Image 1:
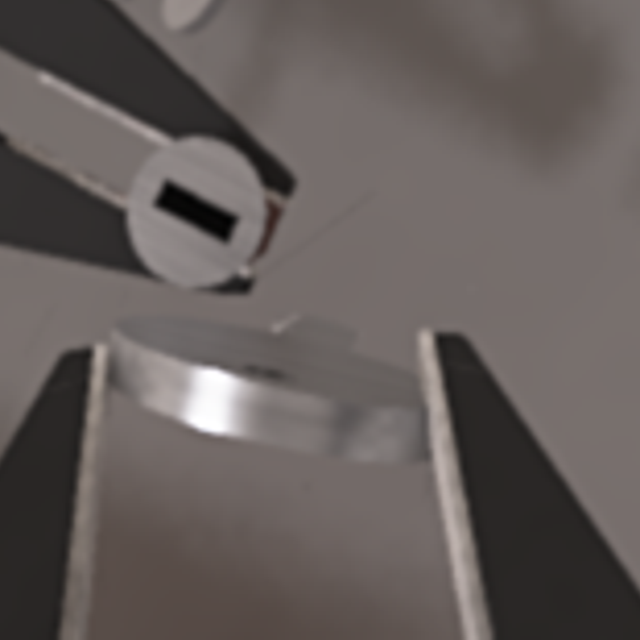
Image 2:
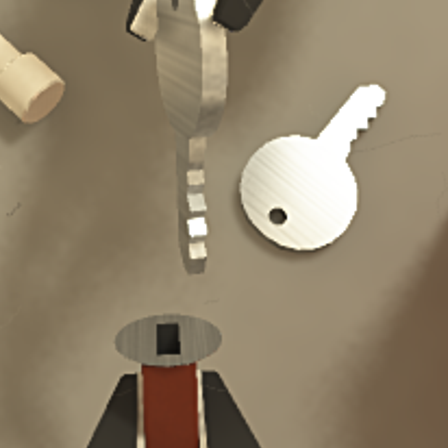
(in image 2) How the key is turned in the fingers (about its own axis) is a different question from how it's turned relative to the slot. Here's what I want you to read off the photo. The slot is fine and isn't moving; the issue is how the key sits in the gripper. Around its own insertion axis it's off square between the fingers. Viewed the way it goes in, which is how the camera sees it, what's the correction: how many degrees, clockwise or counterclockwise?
14 degrees counterclockwise
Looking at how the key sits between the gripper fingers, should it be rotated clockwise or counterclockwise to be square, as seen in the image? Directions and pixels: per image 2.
Counterclockwise
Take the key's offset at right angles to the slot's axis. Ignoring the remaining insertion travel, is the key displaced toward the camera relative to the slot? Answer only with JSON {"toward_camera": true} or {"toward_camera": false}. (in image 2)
{"toward_camera": false}
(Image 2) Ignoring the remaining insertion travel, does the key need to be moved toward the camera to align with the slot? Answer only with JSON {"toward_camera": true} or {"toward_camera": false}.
{"toward_camera": true}
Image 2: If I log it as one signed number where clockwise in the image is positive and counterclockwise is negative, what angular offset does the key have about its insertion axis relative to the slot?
-14°
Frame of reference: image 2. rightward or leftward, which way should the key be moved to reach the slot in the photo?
leftward
